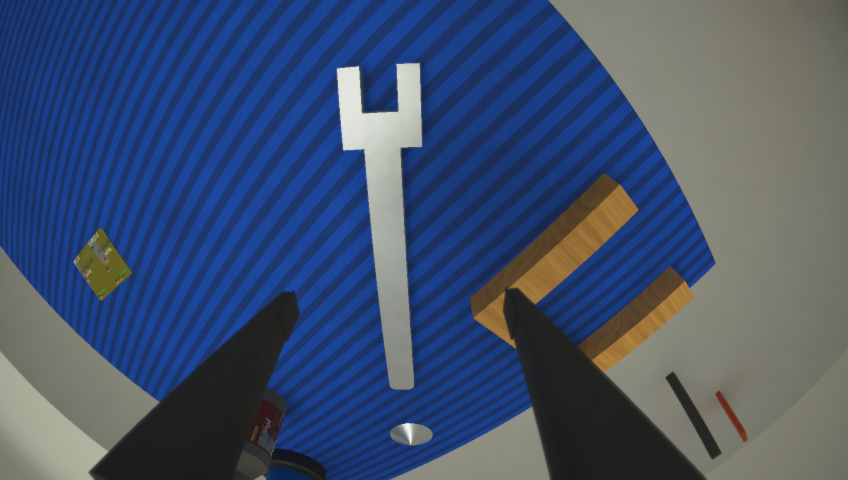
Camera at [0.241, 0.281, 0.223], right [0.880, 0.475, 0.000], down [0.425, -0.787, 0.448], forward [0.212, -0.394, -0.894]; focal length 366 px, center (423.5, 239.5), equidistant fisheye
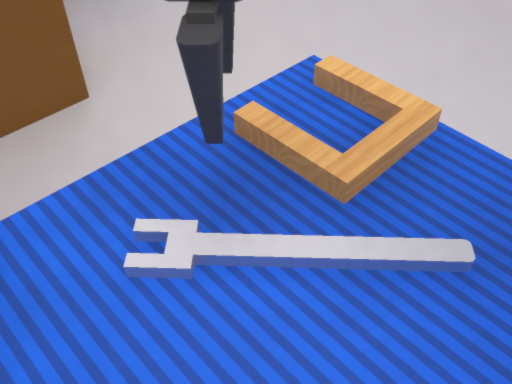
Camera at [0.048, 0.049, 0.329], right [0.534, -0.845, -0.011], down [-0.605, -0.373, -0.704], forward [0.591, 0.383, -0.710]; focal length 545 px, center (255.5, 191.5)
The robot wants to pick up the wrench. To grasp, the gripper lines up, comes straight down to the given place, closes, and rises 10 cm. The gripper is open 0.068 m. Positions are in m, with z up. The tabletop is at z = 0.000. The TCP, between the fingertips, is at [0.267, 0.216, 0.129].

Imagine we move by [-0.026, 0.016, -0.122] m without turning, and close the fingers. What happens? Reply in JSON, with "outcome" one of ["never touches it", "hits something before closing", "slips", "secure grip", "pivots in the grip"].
{"outcome": "pivots in the grip"}
